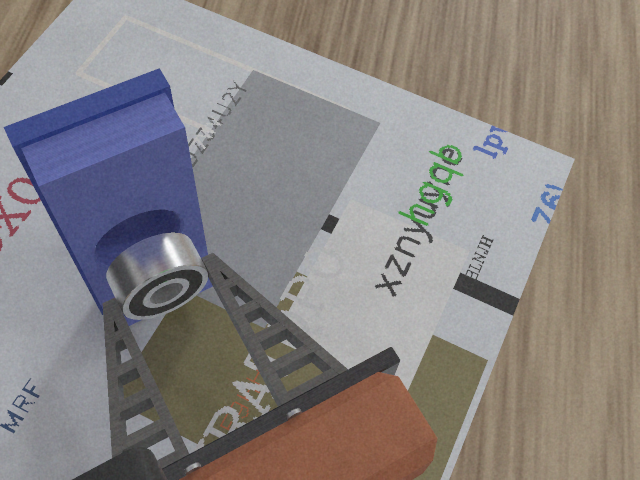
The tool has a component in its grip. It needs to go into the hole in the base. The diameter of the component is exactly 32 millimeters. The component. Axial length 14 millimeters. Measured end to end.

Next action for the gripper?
It's lined up and straight, so guide it straight in.
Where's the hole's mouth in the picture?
(139, 240)
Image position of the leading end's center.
(150, 261)
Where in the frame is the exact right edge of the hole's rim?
(180, 220)
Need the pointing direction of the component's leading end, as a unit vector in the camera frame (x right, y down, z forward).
[-0.49, -0.78, 0.39]
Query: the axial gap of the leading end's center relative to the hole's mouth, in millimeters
9.4 mm
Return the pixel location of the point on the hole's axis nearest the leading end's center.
(150, 261)
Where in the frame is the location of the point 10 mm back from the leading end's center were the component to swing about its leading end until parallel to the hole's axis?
(161, 284)
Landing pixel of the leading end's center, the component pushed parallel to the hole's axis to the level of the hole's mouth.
(139, 240)
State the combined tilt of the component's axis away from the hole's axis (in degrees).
0°
